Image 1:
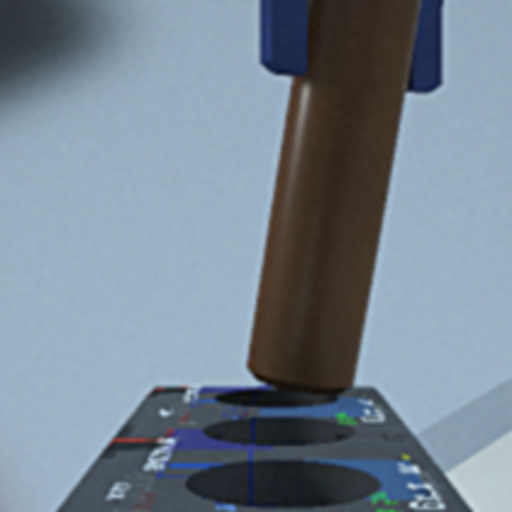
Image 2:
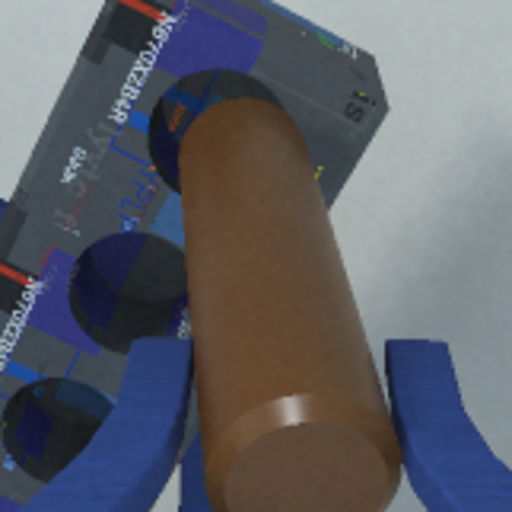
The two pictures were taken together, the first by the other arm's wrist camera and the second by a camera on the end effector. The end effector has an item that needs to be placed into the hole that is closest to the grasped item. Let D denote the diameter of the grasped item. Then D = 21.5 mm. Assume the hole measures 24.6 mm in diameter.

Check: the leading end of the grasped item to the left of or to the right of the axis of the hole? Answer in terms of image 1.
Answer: right

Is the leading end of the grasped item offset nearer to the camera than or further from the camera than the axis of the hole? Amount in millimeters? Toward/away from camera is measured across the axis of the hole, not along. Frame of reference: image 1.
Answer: 0 mm

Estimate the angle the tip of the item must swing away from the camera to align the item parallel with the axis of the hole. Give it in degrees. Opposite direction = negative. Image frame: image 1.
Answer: -2

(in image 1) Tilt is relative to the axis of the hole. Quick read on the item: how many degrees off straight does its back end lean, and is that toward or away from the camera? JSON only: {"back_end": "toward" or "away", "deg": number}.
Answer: {"back_end": "toward", "deg": 2}

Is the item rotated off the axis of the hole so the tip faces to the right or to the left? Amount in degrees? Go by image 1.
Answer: left, 9°
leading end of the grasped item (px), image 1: (298, 384)
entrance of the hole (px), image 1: (276, 397)
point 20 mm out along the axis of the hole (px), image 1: (276, 295)
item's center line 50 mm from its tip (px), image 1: (341, 132)
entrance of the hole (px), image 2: (219, 139)
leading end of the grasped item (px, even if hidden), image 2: (242, 153)
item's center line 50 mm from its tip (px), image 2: (271, 306)
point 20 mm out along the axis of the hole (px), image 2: (211, 176)
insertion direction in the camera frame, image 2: [0.01, -0.47, 0.88]
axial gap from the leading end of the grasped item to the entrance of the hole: 3 mm
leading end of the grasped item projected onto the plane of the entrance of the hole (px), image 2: (242, 148)
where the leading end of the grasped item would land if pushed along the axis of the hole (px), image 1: (298, 397)

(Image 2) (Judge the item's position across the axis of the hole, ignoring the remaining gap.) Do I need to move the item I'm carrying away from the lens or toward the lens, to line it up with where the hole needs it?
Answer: I need to move it toward the lens.
